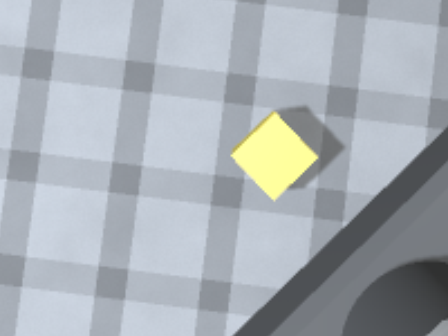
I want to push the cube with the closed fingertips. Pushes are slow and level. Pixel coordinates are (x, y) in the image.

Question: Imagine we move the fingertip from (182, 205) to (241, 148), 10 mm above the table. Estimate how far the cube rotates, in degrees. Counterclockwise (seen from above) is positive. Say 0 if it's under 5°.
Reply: -32
